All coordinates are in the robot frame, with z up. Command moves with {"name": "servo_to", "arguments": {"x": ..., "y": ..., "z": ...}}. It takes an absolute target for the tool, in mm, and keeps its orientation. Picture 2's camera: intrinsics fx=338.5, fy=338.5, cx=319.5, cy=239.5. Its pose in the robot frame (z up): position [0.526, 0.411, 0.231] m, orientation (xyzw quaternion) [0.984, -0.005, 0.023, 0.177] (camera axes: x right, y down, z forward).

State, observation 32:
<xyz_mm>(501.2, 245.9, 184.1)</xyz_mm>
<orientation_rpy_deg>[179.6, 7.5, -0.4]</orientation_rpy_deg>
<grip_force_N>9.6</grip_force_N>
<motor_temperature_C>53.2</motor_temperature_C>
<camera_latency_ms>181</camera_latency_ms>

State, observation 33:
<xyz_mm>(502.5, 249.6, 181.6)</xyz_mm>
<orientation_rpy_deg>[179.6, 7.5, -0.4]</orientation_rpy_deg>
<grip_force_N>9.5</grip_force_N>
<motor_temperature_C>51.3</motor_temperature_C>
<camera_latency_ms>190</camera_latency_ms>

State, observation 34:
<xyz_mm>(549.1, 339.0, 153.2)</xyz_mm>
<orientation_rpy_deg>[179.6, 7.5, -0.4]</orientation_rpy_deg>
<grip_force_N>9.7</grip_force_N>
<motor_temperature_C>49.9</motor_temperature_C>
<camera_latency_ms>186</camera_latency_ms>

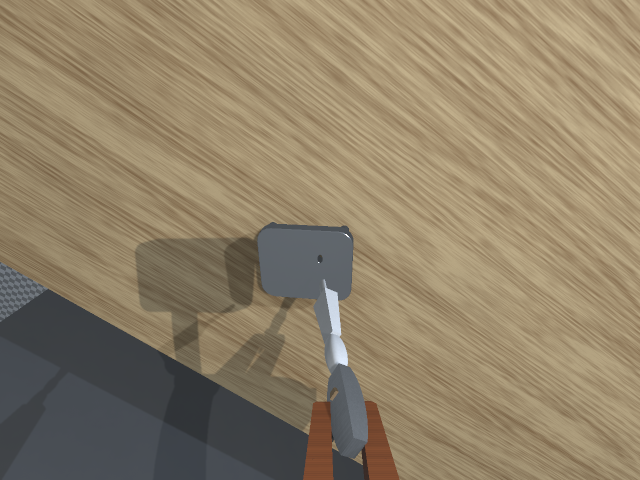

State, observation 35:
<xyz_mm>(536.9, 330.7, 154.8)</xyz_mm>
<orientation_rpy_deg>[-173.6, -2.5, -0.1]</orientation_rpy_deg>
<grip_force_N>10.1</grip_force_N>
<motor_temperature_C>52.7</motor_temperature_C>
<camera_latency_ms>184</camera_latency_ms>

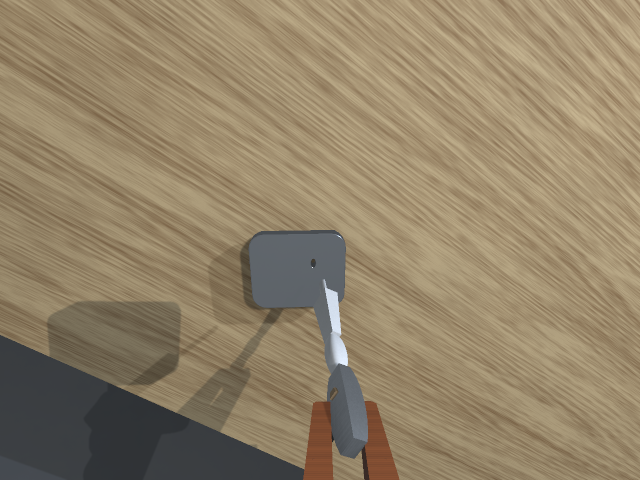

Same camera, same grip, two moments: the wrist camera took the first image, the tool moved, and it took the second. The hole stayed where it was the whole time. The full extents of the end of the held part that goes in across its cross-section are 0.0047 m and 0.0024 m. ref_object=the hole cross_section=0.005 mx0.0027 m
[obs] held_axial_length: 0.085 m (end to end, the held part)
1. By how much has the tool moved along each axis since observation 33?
(34.4, 81.1, -26.8)
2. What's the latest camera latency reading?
184 ms
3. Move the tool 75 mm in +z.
{"name": "servo_to", "arguments": {"x": 536.9, "y": 330.7, "z": 229.8}}
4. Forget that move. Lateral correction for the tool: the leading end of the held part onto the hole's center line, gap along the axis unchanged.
{"name": "servo_to", "arguments": {"x": 533.3, "y": 332.1, "z": 154.8}}
